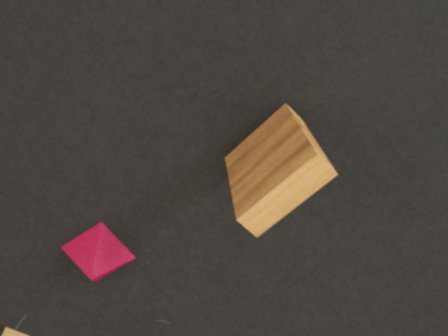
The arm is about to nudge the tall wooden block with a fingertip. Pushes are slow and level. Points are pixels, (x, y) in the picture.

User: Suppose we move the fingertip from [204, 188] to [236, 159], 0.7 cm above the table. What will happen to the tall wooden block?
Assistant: It slides along with almost no turn.
